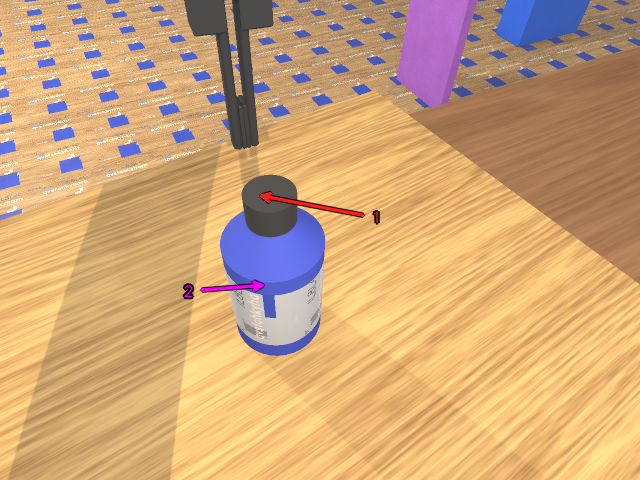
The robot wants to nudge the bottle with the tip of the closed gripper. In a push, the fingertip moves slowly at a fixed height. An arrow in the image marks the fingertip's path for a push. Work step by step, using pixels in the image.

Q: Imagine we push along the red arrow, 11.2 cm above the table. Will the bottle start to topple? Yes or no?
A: Center of mass: (275, 275)
Path: (362, 215) to (261, 195)
The push is 11.2 cm up, and the edge of the base is 3.0 cm past the center of mass.
Tipping takes table friction over about 0.3, and most tables have more.
Answer: Yes
